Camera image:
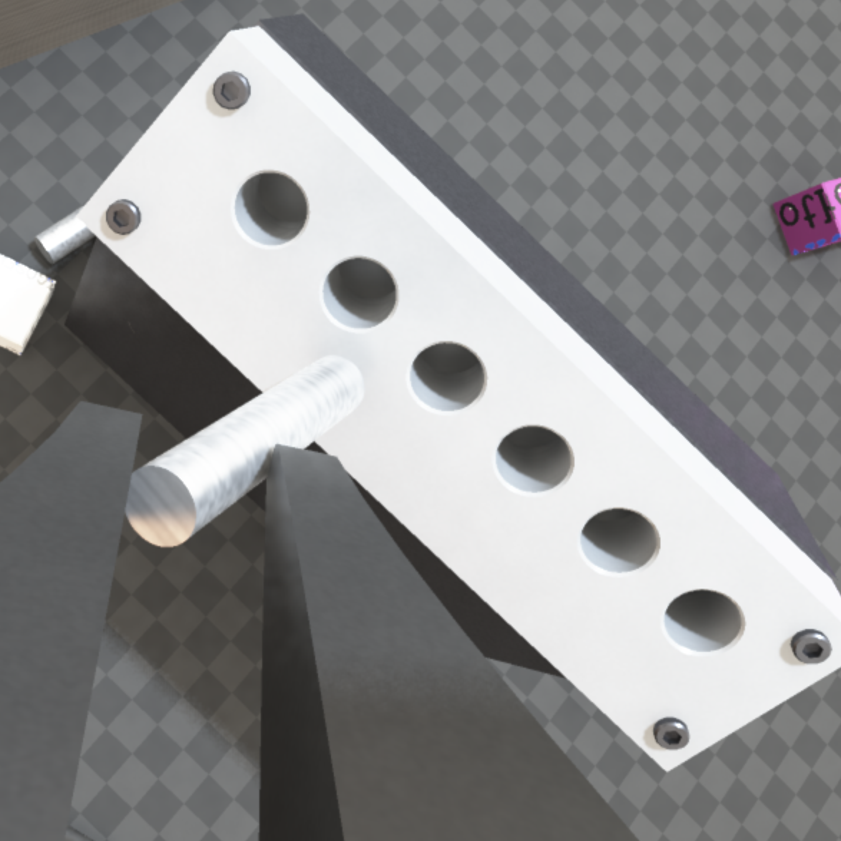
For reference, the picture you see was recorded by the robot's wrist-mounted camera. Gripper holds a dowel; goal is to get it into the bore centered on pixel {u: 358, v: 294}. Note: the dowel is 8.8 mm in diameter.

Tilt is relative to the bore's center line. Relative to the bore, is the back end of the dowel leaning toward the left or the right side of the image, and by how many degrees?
Toward the left side, 14 degrees
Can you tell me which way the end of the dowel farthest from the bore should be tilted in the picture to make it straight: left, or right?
Right
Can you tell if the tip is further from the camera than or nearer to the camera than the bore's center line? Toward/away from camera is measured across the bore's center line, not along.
Further
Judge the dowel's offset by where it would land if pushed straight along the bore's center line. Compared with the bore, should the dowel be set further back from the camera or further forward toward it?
Further forward
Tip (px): x=335, y=385
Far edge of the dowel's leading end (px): x=324, y=410
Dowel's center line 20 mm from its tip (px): x=276, y=425
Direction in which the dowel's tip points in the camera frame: [0.45, -0.22, 0.86]
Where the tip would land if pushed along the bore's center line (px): x=341, y=372
